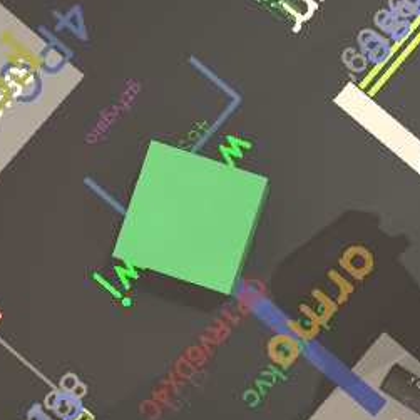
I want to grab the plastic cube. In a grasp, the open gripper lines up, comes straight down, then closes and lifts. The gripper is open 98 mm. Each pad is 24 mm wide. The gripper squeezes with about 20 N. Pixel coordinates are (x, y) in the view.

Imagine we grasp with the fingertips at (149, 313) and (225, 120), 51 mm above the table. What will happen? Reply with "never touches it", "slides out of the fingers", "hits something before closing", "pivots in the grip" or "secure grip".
secure grip
